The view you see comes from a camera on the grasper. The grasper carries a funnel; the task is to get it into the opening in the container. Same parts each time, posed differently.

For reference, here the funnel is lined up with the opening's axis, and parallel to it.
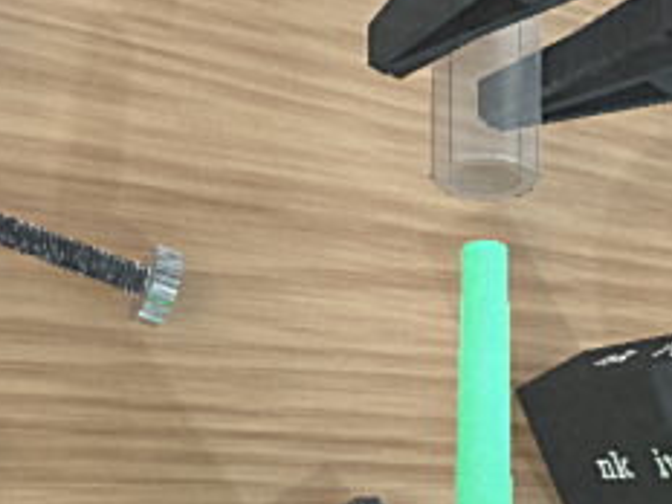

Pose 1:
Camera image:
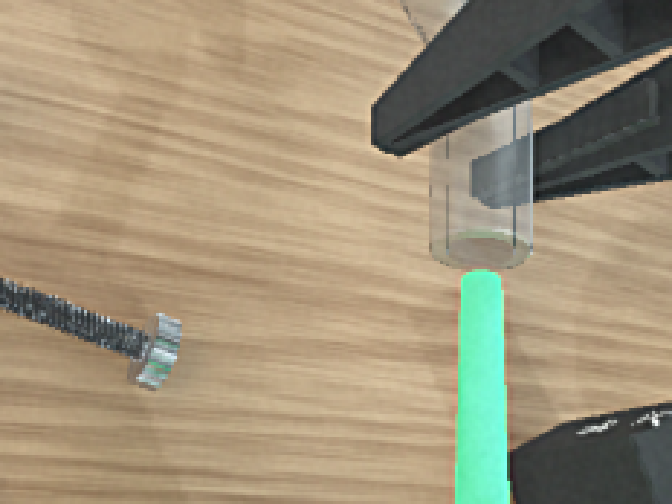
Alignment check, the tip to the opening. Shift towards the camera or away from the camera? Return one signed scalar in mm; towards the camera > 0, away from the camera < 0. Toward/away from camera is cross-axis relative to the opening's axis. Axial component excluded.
3.0
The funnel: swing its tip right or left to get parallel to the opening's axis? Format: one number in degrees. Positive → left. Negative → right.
0
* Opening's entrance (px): (480, 252)
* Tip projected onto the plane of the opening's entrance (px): (481, 261)
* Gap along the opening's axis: 3.0 mm

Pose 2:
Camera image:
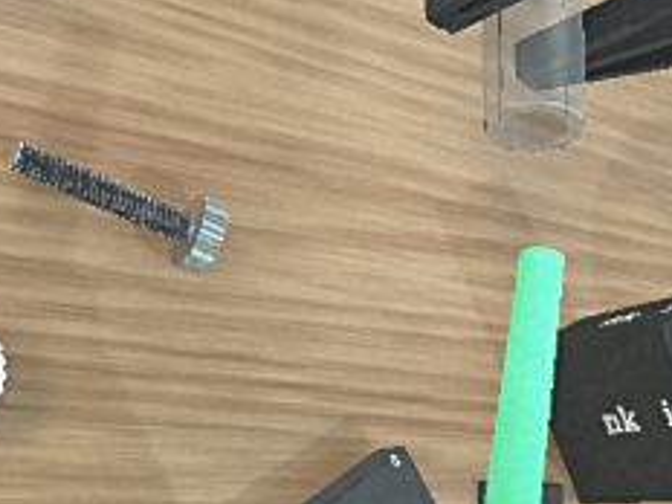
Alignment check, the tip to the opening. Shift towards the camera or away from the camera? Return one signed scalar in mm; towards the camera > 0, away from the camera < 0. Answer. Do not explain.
-6.5
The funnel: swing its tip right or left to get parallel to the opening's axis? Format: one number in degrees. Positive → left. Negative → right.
8
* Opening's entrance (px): (534, 129)
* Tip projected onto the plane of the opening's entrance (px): (538, 105)
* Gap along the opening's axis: 21.1 mm

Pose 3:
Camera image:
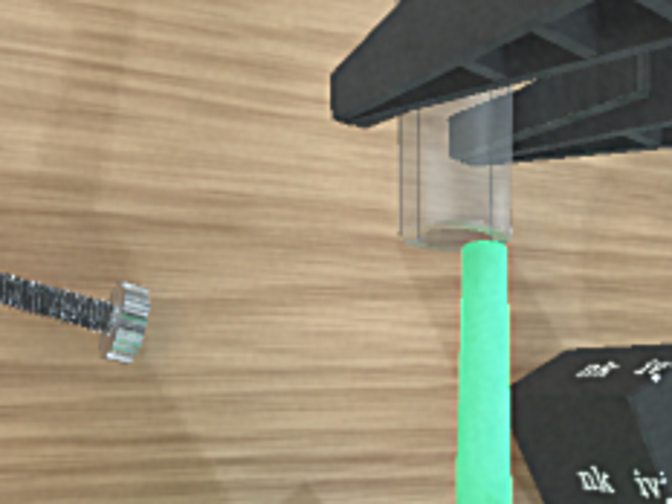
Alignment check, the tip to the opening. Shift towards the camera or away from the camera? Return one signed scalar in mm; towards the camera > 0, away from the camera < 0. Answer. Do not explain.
3.1
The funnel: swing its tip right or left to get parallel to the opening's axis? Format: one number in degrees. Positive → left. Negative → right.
1
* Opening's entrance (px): (455, 238)
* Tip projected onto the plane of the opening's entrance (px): (484, 245)
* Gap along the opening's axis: 0.4 mm

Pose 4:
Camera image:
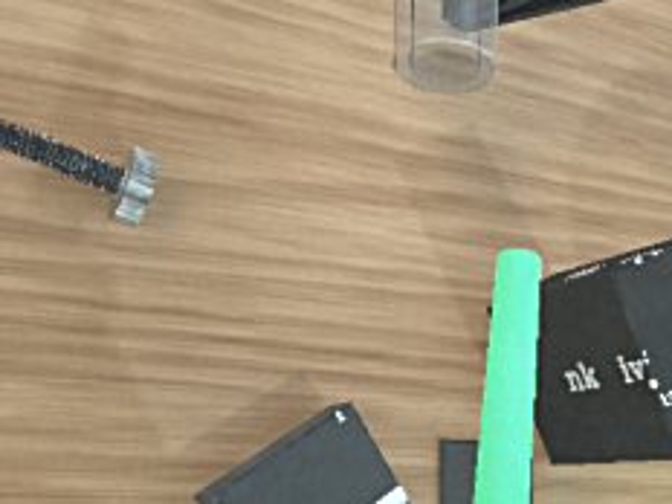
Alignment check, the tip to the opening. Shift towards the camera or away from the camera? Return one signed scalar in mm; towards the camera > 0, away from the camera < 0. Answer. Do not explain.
-0.4
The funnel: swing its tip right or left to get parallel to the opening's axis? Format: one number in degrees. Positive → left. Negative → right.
4
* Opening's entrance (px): (445, 69)
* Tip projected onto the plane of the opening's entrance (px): (519, 69)
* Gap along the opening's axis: 26.3 mm

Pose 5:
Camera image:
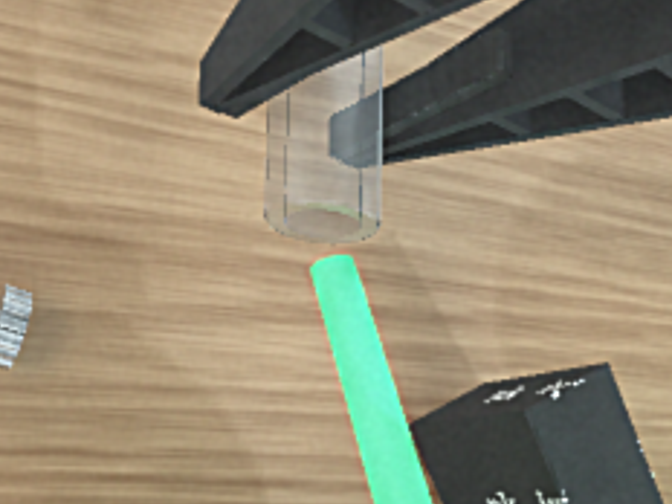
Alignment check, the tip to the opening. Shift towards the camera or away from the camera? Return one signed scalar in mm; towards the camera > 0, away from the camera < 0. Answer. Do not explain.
5.0
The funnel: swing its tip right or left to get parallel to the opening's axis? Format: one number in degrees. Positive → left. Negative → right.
-17
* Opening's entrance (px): (322, 224)
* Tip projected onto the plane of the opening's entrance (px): (332, 239)
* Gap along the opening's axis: 3.3 mm

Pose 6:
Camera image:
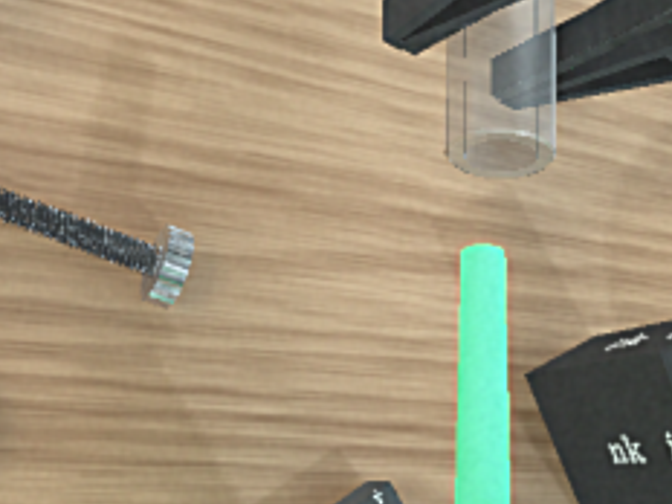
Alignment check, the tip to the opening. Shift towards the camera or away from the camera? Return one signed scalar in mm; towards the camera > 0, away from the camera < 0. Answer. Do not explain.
3.0
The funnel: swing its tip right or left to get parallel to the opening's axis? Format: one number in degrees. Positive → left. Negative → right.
0
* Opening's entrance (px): (500, 157)
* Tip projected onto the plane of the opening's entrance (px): (483, 166)
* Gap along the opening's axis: 11.7 mm

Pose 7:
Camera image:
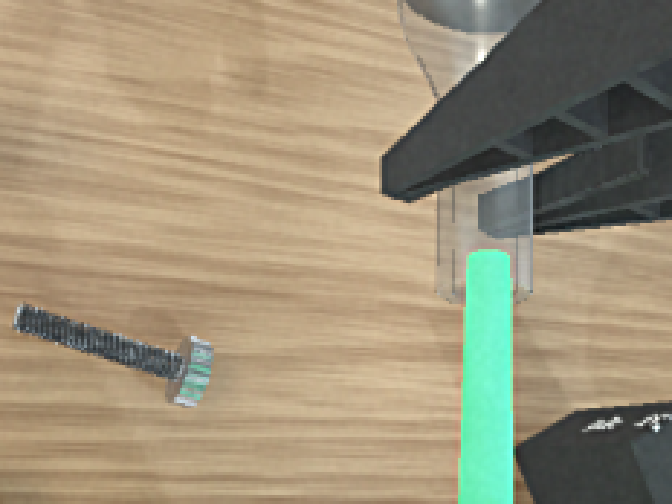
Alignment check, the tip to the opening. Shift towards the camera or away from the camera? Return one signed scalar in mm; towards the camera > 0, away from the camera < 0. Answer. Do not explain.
-16.4
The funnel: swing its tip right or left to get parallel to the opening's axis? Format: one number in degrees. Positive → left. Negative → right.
0
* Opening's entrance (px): (484, 294)
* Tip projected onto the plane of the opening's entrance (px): (488, 256)
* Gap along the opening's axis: 0.4 mm
